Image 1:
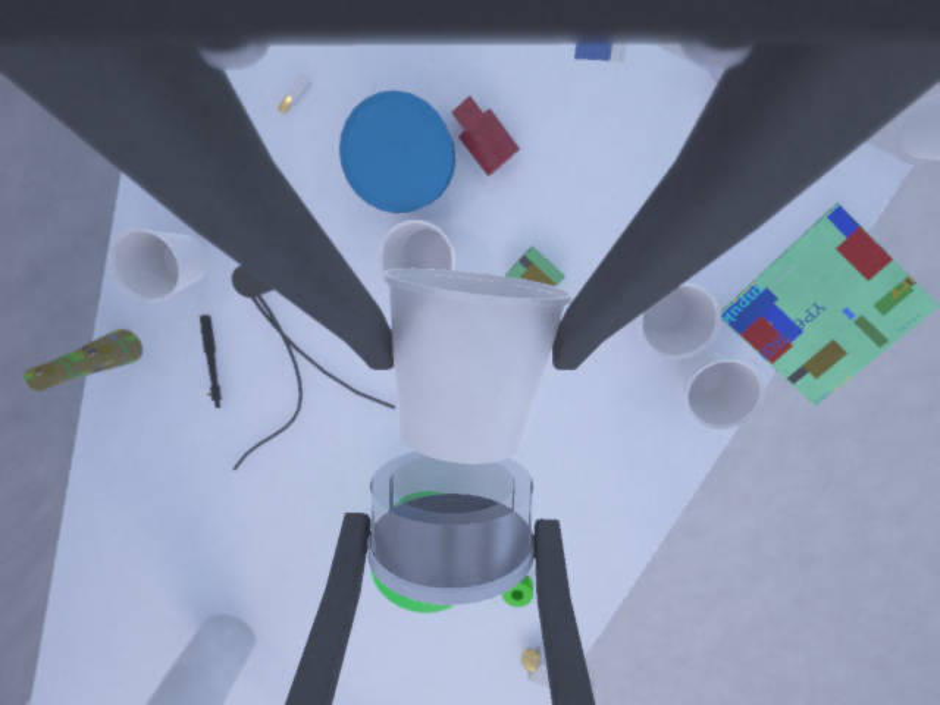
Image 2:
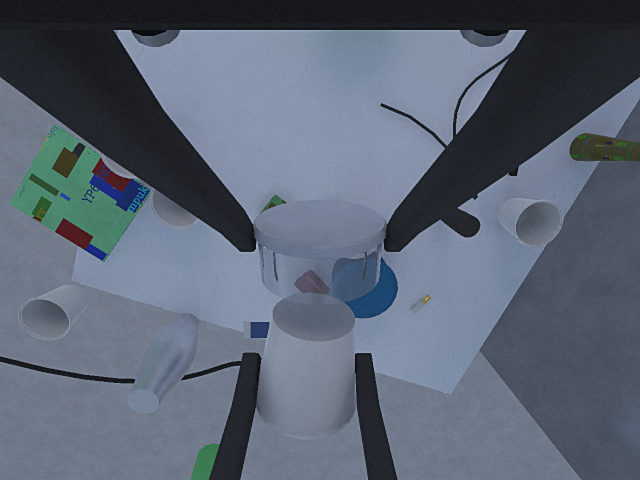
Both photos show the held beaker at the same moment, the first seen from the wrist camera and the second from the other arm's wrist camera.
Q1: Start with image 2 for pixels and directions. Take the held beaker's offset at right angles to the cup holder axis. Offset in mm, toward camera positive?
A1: 7.3 mm

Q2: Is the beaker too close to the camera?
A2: Yes.

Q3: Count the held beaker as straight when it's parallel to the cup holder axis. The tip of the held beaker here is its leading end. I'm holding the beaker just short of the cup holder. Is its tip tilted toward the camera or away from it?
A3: Away from the camera.

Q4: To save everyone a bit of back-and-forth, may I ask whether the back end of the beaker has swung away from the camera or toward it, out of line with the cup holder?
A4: Toward

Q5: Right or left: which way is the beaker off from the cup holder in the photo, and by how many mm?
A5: Left, 3.0 mm

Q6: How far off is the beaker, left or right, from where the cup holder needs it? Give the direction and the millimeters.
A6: 3.0 mm left

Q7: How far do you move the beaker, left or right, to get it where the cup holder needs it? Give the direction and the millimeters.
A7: 3.0 mm right

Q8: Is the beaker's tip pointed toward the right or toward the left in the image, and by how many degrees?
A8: Toward the right, 6°
